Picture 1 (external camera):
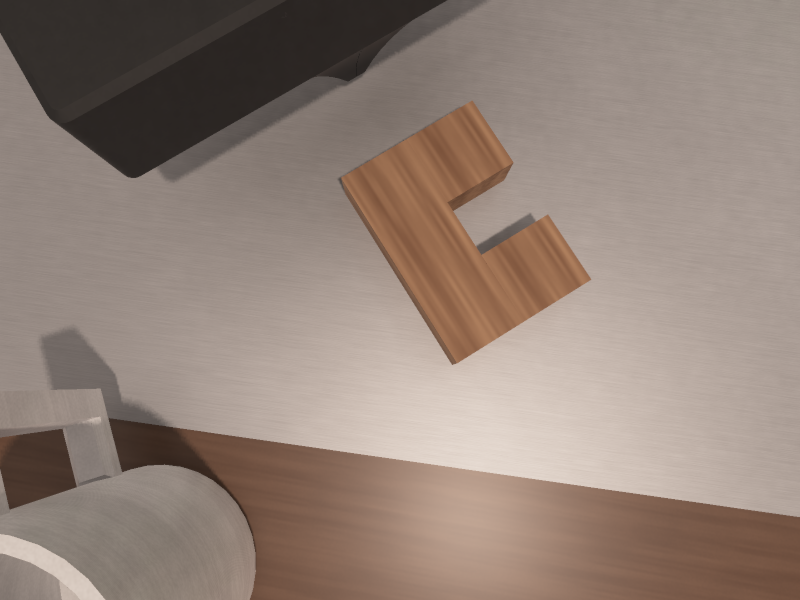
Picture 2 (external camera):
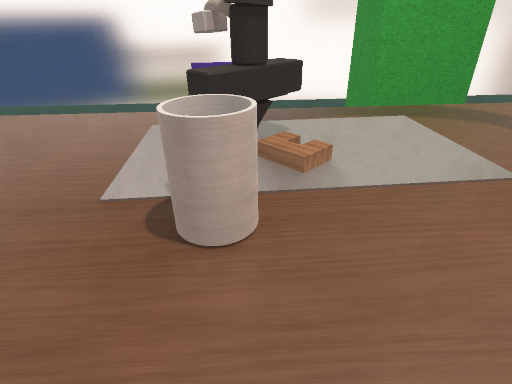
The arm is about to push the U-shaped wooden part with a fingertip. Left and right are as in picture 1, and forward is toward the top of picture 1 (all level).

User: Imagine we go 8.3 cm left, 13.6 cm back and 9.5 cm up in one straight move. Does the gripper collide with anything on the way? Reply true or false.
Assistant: false
